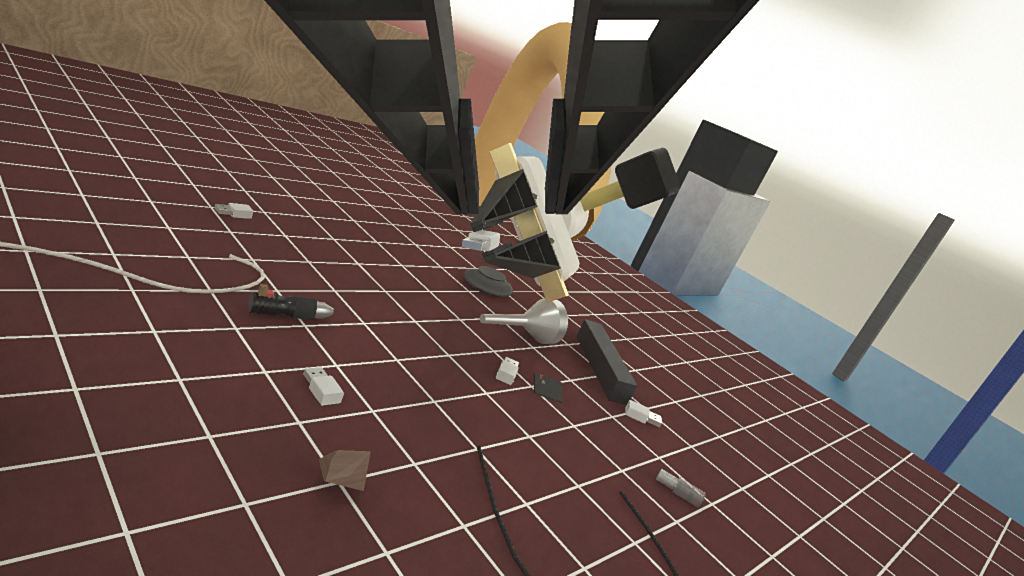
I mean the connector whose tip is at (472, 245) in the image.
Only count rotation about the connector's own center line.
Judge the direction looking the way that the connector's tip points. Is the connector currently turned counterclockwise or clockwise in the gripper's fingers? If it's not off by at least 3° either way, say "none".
counterclockwise
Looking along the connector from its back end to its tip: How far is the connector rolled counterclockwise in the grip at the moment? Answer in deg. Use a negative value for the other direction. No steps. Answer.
30
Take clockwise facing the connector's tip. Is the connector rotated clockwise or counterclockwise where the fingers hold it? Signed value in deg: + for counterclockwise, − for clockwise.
-30
